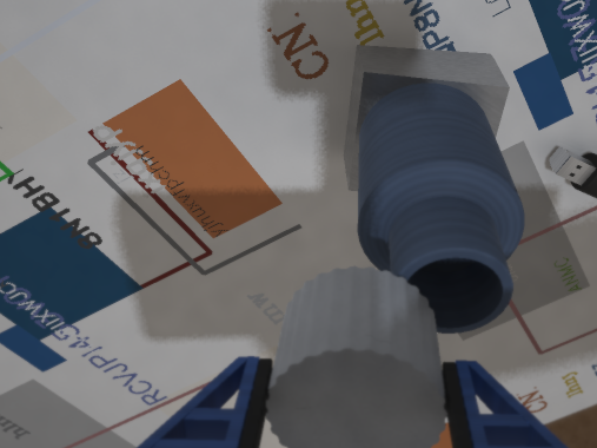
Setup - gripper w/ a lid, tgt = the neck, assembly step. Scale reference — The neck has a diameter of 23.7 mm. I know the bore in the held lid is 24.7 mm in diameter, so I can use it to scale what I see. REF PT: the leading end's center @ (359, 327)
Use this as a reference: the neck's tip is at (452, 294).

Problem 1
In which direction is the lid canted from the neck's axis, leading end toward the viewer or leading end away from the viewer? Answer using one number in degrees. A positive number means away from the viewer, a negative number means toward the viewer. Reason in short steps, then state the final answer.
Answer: If it were straight, the lid would be seen about 51° from end-on
It's seen about 46° from end-on
Its tail end leans 51 - 46 = 5° toward the viewer, so its leading end points away from the viewer
Final answer: +5
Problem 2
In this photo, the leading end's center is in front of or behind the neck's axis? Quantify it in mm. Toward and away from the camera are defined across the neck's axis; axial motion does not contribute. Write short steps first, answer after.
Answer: Leading end at (359, 327), neck at (452, 294)
Gap along the axis ≈ 1.6 mm
Pushed straight on, it lands at (359, 320)
Its miss has a component of 20.2 px away from the viewer
Scale that way ≈ 3.5 px/mm
Offset = 20.2 / 3.5 = 5.8 mm
Final answer: Behind, 5.8 mm
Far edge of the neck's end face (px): (453, 333)
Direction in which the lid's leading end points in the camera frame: [0.04, -0.39, 0.92]
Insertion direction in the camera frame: [0.02, -0.48, 0.88]
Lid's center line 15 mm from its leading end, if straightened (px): (358, 399)
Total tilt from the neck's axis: 6 deg
